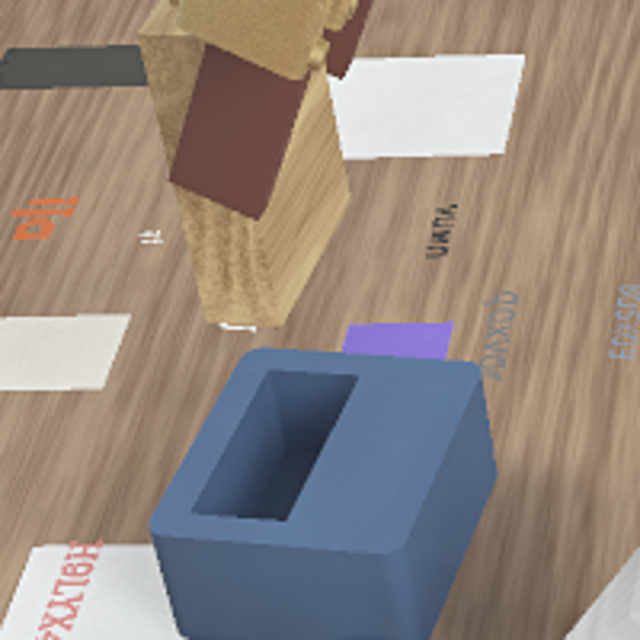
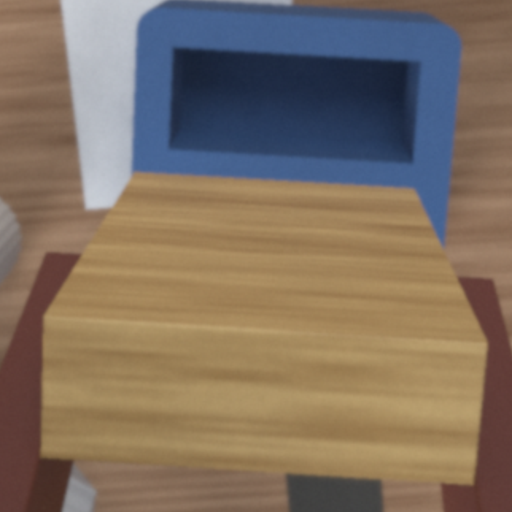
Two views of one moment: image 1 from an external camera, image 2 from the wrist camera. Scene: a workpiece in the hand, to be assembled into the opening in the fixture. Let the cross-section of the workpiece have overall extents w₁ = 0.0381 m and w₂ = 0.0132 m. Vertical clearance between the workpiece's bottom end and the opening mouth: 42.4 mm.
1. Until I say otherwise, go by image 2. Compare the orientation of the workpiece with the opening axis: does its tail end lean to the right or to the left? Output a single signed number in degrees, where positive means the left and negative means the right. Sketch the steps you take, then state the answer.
Leading end at [271, 226]
50 mm back along its center line: [262, 382]
If it were straight, that would be at [262, 382]
The difference has a component of 0.0 px to the right
At about 11.08 px/mm, that's 0.0 / 11.08 = 0.0 mm
Its tail end leans asin(0.0 / 50) = 0° that way
Answer: 0
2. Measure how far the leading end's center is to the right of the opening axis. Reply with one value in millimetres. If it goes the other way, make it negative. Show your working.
Leading end at [271, 226], opening at [293, 105]
Gap along the axis ≈ 42.4 mm
Pushed straight in, it lands at [275, 159]
Its miss has a component of 18.2 px to the left
Scale that way ≈ 5.69 px/mm
Offset = 18.2 / 5.69 = 3.2 mm
Answer: -3.2
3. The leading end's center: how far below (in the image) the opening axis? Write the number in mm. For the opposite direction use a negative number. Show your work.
Leading end at [271, 226], opening at [293, 105]
Gap along the axis ≈ 42.4 mm
Pushed straight in, it lands at [275, 159]
Its miss has a component of 53.2 px toward the bottom of the picture
Scale that way ≈ 5.56 px/mm
Offset = 53.2 / 5.56 = 9.6 mm
Answer: 9.6
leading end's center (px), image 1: [281, 260]
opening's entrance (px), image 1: [277, 442]
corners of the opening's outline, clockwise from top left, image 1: [268, 369], [359, 375], [286, 521], [189, 513]
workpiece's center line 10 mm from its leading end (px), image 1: [270, 211]
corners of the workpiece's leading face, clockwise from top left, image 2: [134, 171], [414, 188], [406, 280], [131, 264]
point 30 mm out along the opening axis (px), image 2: [294, 140]
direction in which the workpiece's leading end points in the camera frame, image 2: [0.02, -0.17, 0.99]
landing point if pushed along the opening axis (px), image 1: [323, 455]
